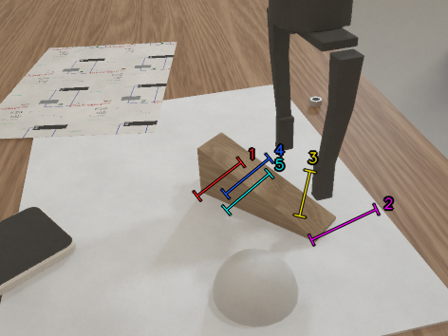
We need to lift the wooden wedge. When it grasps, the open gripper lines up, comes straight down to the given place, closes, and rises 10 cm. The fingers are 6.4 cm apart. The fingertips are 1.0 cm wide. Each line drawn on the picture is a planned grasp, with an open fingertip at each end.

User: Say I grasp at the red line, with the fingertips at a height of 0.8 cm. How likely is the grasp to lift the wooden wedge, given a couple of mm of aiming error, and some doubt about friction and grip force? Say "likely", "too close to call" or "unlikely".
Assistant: likely
